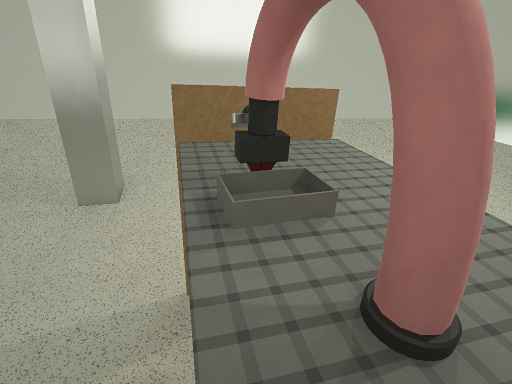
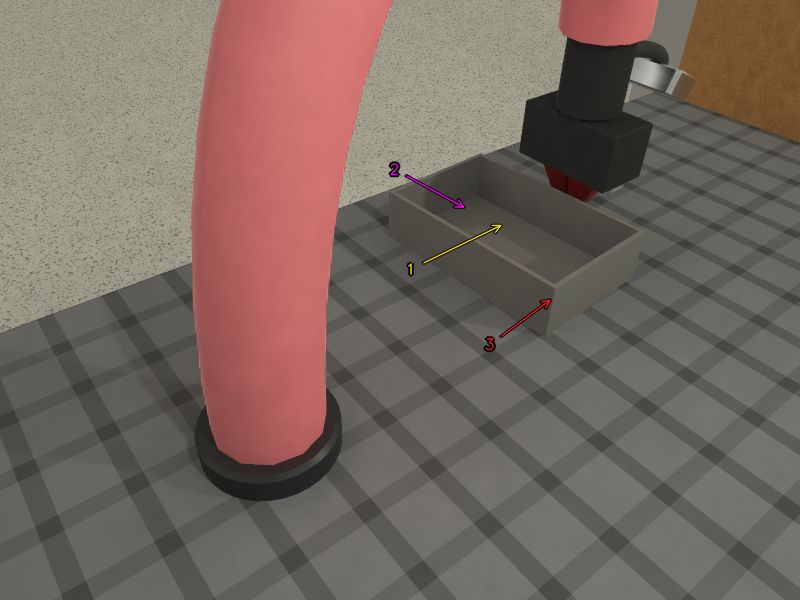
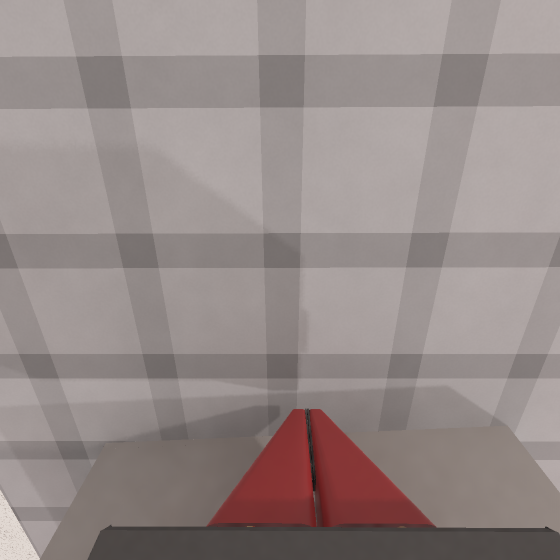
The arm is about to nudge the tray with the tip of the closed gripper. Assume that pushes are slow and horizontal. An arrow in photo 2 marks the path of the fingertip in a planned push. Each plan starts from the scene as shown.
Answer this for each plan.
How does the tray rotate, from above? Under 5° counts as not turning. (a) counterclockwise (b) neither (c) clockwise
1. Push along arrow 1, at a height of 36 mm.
b
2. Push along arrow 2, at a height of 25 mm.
b
